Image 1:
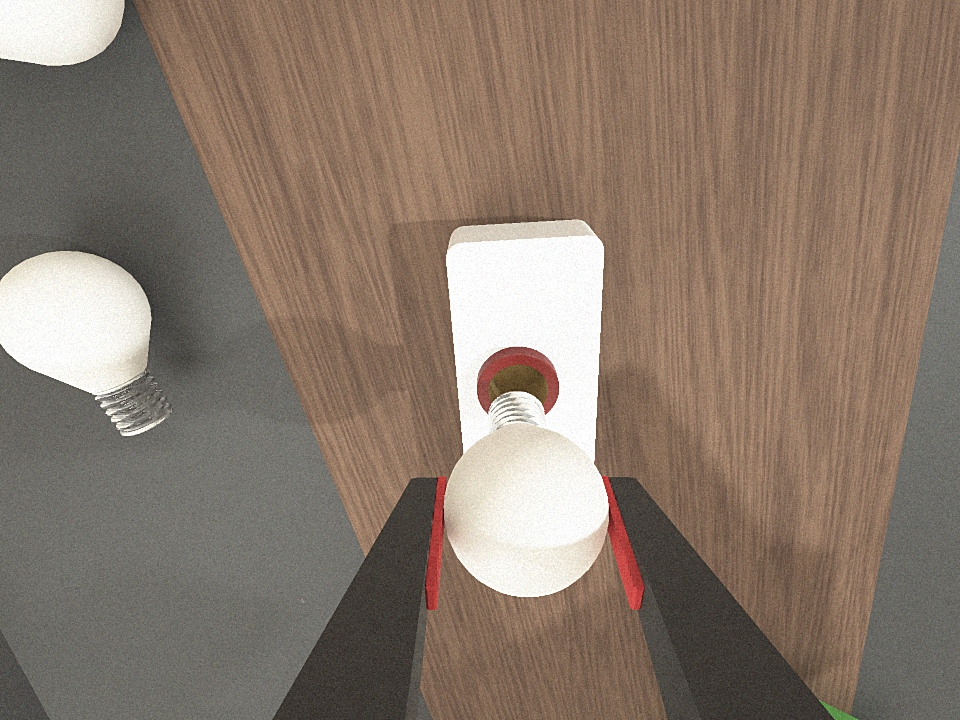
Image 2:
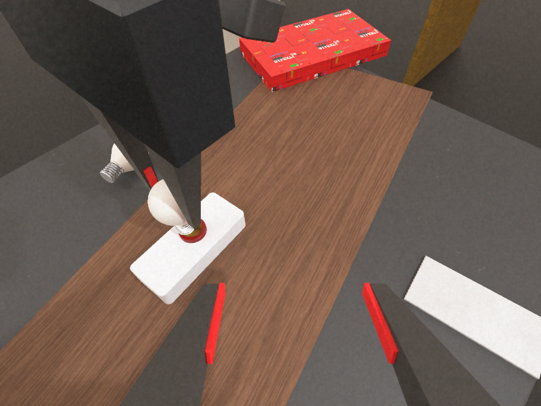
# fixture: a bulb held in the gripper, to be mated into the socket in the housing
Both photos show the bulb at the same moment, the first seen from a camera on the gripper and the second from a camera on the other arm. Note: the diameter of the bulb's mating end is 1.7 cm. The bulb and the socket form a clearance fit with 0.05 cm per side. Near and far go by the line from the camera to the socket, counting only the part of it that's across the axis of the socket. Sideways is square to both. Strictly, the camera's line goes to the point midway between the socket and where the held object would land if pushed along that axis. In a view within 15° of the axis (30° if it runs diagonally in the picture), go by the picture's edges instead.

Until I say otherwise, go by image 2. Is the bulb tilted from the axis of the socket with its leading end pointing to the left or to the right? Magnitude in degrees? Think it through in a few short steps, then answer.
Leading end at (185, 227)
50 mm back along its center line: (169, 193)
If it were straight, that would be at (170, 192)
The difference has a component of 1.0 px to the left
At about 1.37 px/mm, that's 1.0 / 1.37 = 0.7 mm
Its tail end leans asin(0.7 / 50) = 1° that way, so its leading end points to the right
Final answer: 1 deg right
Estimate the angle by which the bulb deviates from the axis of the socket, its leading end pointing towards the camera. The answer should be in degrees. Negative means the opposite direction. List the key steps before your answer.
Leading end at (185, 227)
50 mm back along its center line: (169, 193)
If it were straight, that would be at (170, 192)
The difference has a component of 0.3 px nearer to the camera
At about 1.0 px/mm, that's 0.3 / 1.0 = 0.3 mm
Its tail end leans asin(0.3 / 50) = 0° that way
Final answer: 0
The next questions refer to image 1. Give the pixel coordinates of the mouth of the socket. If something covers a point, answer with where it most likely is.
(518, 391)
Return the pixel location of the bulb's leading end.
(515, 413)
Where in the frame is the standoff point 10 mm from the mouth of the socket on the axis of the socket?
(520, 408)
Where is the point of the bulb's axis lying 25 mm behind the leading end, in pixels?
(521, 468)
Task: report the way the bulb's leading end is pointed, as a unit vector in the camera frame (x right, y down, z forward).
[0.00, -0.47, 0.89]
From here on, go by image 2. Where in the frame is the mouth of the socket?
(191, 228)
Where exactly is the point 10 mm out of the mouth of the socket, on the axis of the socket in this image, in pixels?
(189, 222)
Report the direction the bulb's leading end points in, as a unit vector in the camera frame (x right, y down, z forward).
[0.04, 0.56, 0.83]
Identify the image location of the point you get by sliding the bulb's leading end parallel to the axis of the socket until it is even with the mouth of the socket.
(187, 230)
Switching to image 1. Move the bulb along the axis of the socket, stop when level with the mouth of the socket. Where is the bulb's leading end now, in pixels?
(514, 403)
